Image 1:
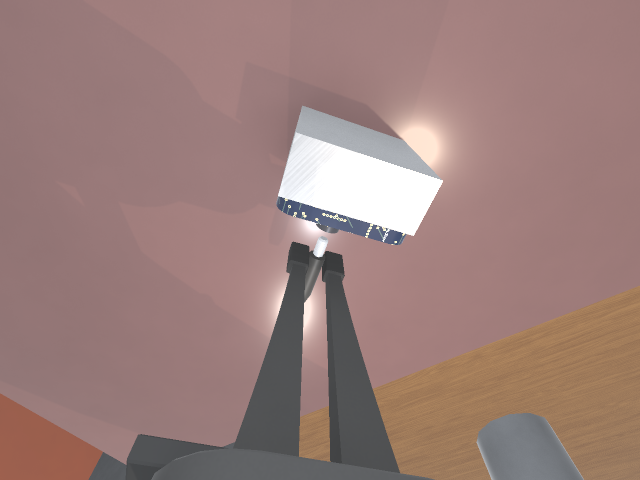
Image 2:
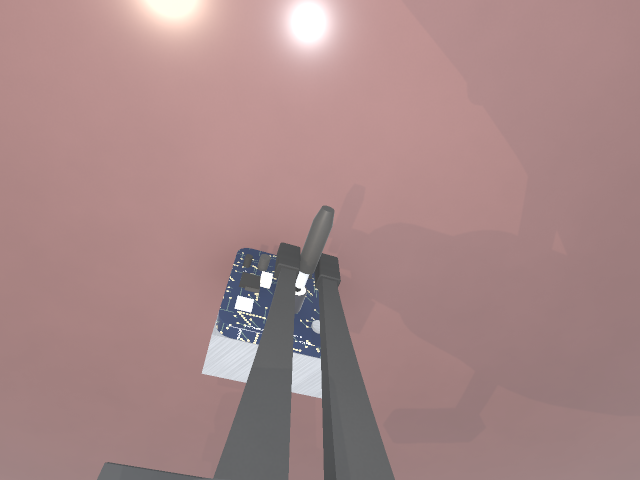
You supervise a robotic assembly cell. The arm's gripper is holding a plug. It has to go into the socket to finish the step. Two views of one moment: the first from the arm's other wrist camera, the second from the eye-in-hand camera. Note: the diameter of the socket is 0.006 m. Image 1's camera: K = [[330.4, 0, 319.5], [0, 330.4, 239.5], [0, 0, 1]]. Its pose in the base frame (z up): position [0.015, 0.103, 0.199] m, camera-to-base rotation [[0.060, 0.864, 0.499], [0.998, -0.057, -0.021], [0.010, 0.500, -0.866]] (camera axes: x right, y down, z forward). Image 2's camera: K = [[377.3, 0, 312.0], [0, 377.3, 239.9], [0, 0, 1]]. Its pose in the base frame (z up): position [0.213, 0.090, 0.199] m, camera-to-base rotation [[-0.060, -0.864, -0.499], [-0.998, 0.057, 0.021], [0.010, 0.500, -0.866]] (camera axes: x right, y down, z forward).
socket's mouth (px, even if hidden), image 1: (327, 226)
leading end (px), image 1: (323, 238)
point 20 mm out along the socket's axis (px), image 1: (315, 257)
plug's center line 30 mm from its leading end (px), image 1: (307, 282)
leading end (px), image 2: (298, 286)
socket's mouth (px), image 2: (295, 287)
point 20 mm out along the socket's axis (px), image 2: (307, 256)
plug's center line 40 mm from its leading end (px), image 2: (325, 216)
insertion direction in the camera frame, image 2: [-0.31, 0.82, 0.47]
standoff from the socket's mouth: 4.8 mm
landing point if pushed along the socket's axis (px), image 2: (296, 293)
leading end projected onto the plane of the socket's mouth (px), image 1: (326, 230)

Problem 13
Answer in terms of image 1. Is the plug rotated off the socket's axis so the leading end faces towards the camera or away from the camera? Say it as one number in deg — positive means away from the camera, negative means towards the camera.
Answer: 0

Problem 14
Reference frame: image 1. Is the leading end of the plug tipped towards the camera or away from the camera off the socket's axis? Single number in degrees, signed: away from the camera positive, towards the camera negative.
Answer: 0

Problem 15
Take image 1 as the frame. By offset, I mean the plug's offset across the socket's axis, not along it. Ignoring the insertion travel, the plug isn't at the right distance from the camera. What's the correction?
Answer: Move it farther from the camera.

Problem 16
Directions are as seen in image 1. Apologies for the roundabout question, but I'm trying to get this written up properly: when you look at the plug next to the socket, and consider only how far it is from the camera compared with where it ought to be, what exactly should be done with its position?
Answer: Move it farther from the camera

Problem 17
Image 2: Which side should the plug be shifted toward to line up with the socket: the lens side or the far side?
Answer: the far side

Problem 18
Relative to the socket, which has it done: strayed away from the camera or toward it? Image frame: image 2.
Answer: toward
